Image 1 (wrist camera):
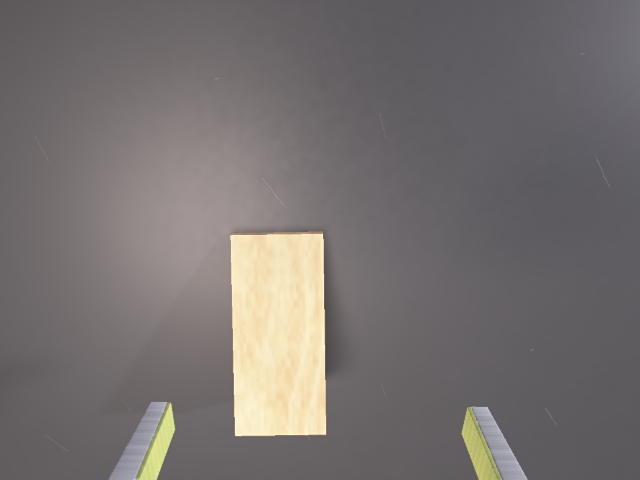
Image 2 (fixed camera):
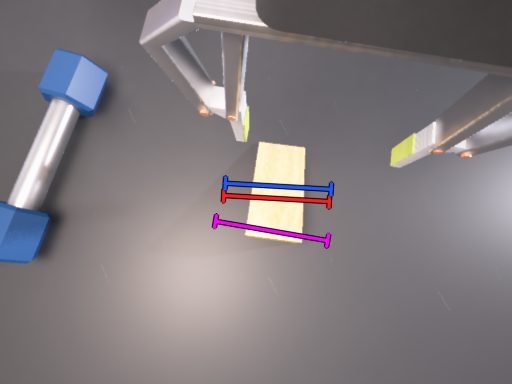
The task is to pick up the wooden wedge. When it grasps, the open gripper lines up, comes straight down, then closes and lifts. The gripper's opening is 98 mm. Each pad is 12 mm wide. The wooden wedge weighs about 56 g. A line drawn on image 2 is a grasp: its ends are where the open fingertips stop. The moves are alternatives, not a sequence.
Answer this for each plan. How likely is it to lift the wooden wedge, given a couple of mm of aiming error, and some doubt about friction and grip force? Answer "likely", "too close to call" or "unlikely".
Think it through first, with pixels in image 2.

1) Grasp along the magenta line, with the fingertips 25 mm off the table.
Open fingertips: [215, 221] and [327, 240]
Way in: clear.
The fingers overlap it by 15 mm from their tips.
Width at the pads: 44 mm
Once gripped, the pads press on it head-on.
Weight: about 56 g
Center of mass: [275, 202], 27 mm horizontally from the middle of where it's gripped
The pads can hold that.
Answer: likely

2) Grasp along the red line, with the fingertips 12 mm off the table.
Open fingertips: [223, 195] and [329, 201]
Way in: clear.
The fingers overlap it by 17 mm from their tips.
Width at the pads: 46 mm
Once gripped, the pads press on it about 5° from head-on.
Weight: about 56 g
Center of mass: [275, 202], 5 mm horizontally from the middle of where it's gripped
The pads can hold that.
Answer: likely
